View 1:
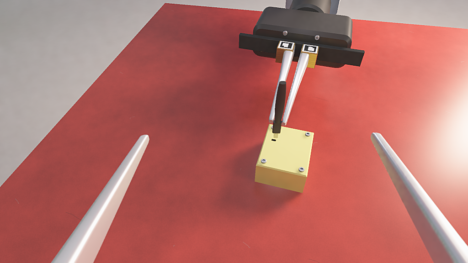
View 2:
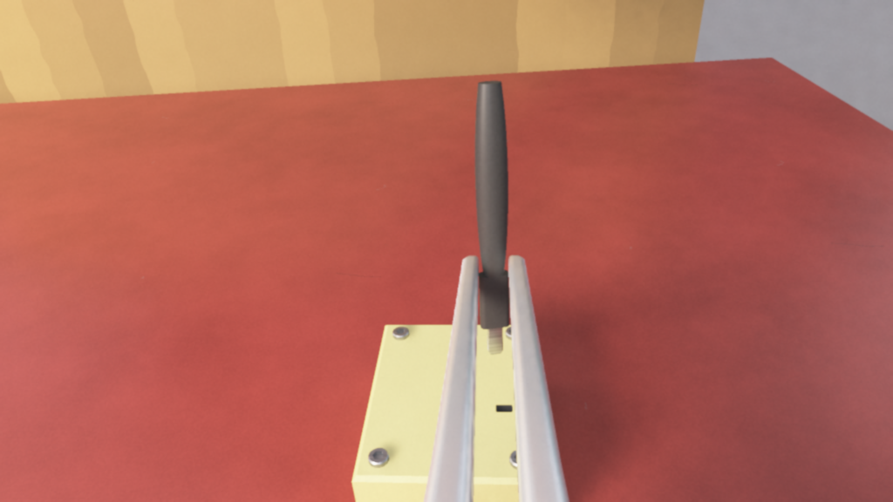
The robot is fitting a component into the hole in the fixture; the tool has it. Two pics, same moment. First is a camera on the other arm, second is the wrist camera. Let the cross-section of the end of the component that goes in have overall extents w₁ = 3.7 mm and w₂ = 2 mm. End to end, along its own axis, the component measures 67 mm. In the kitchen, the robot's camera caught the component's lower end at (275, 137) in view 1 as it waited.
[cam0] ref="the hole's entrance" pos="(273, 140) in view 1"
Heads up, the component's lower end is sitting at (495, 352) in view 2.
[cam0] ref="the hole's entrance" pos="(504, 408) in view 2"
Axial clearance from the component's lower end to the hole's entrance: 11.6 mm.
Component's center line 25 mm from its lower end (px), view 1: (277, 119)
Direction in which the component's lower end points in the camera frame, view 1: [0.03, 0.60, 0.80]
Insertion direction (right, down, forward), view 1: [0.00, 0.72, 0.70]
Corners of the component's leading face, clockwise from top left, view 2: (489, 351), (499, 350), (501, 353), (490, 354)
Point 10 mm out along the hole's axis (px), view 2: (504, 379)
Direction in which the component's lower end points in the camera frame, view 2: [0.05, 0.91, 0.41]
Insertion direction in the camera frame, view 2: [0.05, 0.84, 0.54]
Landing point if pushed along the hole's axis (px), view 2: (495, 386)
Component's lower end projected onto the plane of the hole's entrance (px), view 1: (274, 146)
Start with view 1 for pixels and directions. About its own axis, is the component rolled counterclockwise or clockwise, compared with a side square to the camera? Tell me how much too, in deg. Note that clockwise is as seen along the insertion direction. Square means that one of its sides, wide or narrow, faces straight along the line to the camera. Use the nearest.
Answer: Unclear from this view: probably between 25° clockwise and 57° counterclockwise. I'd look again from closer, or from another side.
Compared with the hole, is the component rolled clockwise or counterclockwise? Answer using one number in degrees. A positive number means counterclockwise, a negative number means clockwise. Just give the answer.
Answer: 12
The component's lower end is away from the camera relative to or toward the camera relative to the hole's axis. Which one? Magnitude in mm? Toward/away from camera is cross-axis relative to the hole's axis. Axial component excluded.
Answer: 7.9 mm toward
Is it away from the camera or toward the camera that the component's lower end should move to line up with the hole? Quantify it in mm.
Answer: 7.9 mm away
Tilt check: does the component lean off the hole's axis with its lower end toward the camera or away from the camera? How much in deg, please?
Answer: 9° away
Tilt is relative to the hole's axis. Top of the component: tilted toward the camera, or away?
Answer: Toward
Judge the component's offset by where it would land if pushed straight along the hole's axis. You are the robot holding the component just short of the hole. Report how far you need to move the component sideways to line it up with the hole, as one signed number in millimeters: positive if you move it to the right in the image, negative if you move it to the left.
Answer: -1.3 mm
